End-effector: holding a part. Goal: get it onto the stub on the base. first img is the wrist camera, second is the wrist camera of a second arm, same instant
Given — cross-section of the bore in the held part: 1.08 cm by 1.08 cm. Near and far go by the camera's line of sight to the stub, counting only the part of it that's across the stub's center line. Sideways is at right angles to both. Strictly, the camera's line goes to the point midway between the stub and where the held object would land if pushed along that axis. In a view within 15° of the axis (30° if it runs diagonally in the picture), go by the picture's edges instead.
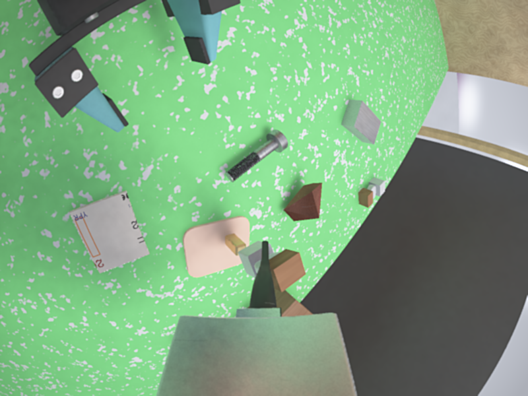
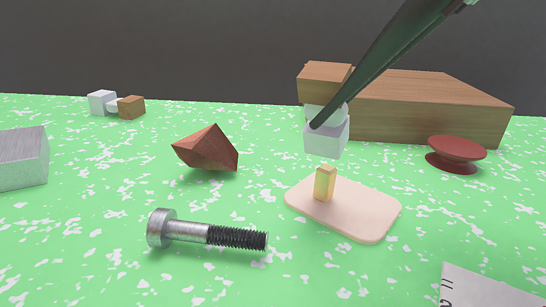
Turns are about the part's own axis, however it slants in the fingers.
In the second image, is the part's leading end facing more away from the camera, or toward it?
away
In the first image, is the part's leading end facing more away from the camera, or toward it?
away
